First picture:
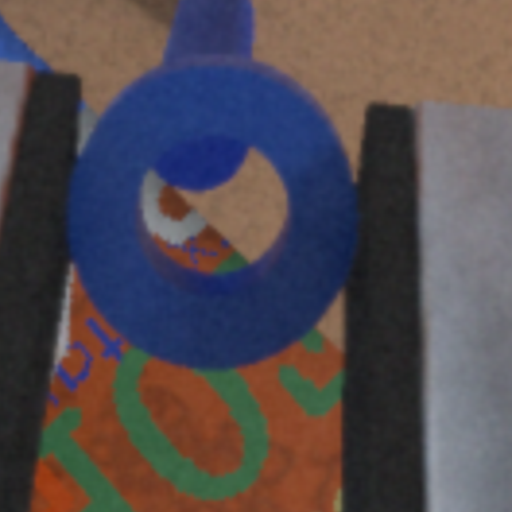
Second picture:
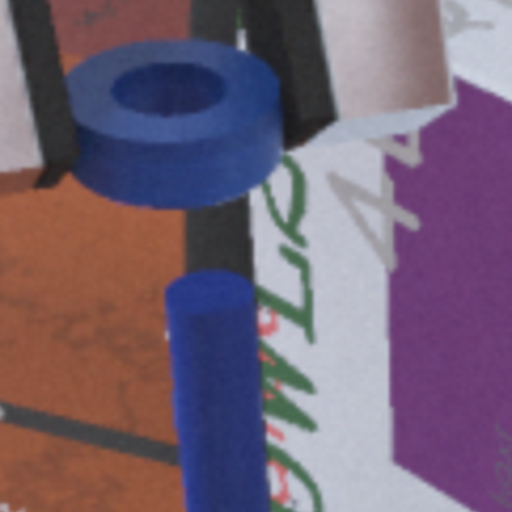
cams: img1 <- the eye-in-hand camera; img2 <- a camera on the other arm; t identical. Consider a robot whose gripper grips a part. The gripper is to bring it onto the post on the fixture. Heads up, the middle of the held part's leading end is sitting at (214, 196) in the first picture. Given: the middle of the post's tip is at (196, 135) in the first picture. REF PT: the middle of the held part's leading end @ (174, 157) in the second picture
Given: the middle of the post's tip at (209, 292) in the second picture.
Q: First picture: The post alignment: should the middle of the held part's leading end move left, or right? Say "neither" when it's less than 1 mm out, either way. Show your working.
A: Leading end at (214, 196), post at (196, 135)
Gap along the axis ≈ 10.6 mm
Pushed straight on, it lands at (218, 155)
Its miss has a component of 22.6 px right
Scale that way ≈ 16.82 px/mm
Offset = 22.6 / 16.82 = 1.3 mm
So: left

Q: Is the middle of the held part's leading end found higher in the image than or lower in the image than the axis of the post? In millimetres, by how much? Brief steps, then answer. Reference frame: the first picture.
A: Leading end at (214, 196), post at (196, 135)
Gap along the axis ≈ 10.6 mm
Pushed straight on, it lands at (218, 155)
Its miss has a component of 19.8 px down in the image
Scale that way ≈ 17.4 px/mm
Offset = 19.8 / 17.4 = 1.1 mm
So: lower, 1.1 mm
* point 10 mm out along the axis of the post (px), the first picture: (190, 172)
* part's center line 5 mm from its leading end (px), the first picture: (212, 214)
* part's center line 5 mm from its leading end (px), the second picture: (169, 92)
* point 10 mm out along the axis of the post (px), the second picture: (198, 168)
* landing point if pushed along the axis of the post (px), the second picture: (186, 288)
